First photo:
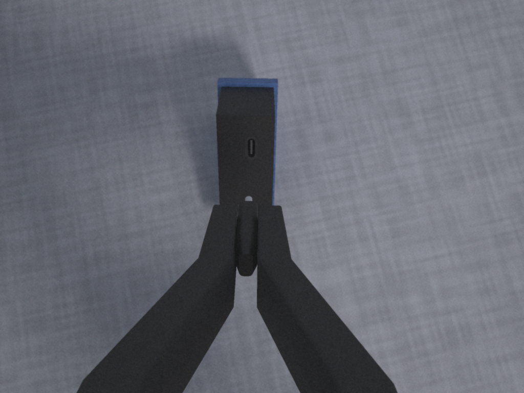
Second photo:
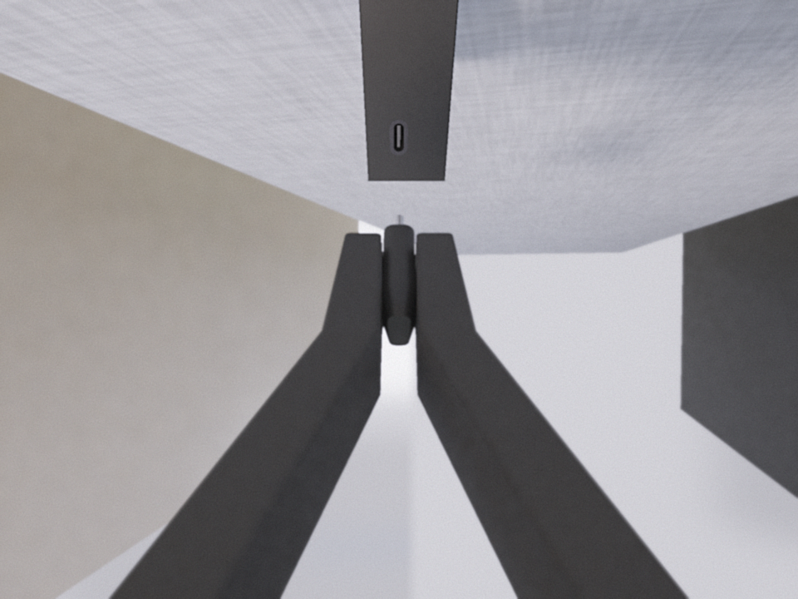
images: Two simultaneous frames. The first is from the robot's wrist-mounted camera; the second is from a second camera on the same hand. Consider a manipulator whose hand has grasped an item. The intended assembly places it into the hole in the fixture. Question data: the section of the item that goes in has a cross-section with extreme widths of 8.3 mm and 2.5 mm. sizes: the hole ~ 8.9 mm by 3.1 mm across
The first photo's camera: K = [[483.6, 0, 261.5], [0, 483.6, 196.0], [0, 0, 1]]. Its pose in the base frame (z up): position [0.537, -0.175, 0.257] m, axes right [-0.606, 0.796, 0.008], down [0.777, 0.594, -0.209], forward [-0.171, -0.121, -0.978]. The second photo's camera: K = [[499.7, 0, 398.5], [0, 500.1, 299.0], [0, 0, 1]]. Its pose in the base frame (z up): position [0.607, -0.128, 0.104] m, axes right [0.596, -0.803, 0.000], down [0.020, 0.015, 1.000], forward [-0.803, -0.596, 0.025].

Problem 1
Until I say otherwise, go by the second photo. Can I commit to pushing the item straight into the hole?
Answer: Yes. It's lined up and straight, so push it straight in.
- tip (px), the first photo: x=248, y=205
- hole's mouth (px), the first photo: x=251, y=148
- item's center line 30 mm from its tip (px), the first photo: x=246, y=262
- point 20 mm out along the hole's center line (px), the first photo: x=250, y=172
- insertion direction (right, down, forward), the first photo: [0.00, -0.55, 0.83]
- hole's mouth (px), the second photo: x=398, y=137
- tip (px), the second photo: x=398, y=228
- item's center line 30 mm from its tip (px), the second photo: x=399, y=326
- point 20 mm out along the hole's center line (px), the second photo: x=398, y=175
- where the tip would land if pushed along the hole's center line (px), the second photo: x=398, y=137
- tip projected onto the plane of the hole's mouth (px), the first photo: x=251, y=148
